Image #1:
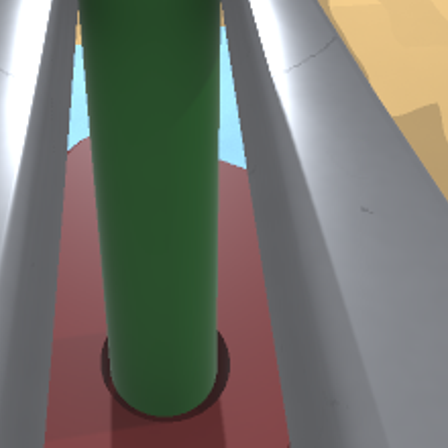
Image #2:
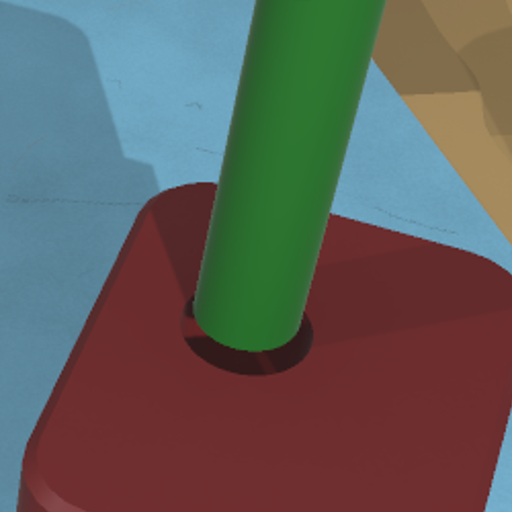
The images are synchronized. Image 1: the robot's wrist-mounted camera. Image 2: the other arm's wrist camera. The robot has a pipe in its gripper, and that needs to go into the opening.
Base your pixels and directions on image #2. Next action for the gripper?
Move the pipe 1.4 mm to the near side. Then slide it straight in.
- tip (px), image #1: x=163, y=365
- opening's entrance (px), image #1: x=164, y=359
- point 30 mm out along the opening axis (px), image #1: x=158, y=176
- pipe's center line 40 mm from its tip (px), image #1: x=153, y=101
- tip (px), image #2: x=246, y=312
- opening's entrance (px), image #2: x=246, y=327
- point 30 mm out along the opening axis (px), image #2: x=295, y=122
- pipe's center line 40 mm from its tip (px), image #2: x=314, y=26
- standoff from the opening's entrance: 1.0 mm
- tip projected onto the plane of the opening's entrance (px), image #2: x=245, y=319
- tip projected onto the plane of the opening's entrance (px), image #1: x=163, y=370

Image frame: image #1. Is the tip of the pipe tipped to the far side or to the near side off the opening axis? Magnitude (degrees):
0°

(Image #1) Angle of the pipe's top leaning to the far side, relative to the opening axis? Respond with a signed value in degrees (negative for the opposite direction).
0
